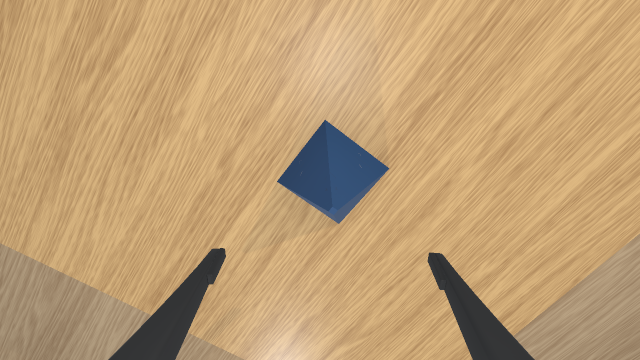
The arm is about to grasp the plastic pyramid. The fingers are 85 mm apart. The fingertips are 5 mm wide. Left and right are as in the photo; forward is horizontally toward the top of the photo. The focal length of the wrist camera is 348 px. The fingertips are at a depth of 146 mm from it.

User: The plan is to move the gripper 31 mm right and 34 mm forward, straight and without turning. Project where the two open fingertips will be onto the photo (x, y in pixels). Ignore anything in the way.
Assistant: (297, 178) and (523, 182)

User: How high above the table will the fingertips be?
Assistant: 90 mm

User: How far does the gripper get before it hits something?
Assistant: All the way

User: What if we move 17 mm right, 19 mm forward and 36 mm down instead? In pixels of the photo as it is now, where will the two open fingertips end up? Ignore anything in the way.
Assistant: (275, 178) and (448, 181)

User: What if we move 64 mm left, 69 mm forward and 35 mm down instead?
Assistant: (86, 73) and (279, 75)
